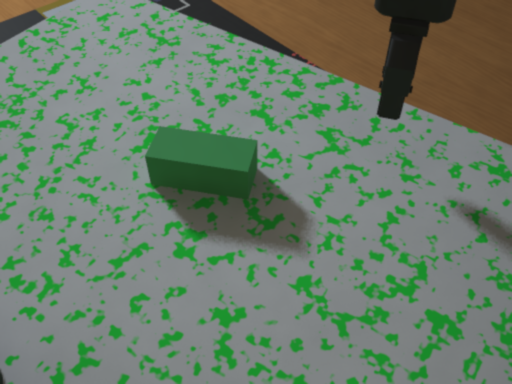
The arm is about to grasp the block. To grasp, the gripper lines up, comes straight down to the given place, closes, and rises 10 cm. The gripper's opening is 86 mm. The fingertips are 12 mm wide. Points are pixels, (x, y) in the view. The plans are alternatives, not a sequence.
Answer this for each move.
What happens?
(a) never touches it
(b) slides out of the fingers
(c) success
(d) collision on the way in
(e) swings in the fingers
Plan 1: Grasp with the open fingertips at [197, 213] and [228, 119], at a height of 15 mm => c
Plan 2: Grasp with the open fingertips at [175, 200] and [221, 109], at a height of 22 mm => c
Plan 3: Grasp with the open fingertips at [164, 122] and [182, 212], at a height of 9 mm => c
